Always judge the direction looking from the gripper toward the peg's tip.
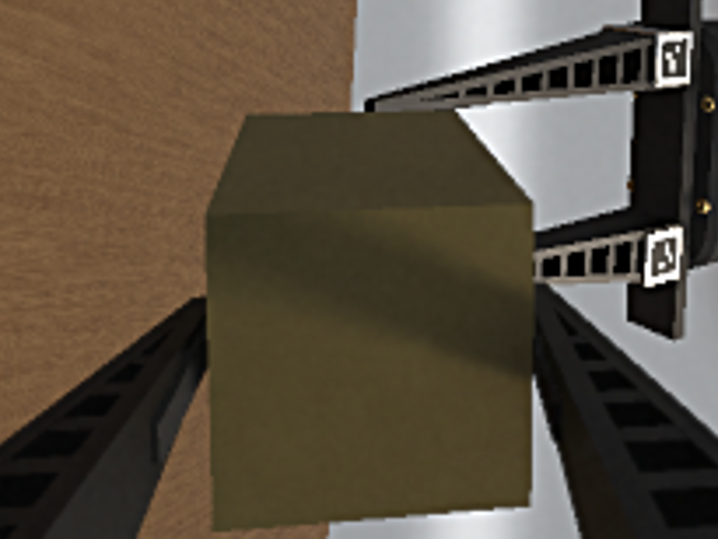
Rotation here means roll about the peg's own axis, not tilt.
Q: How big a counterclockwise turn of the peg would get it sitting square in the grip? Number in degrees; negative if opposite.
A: 1
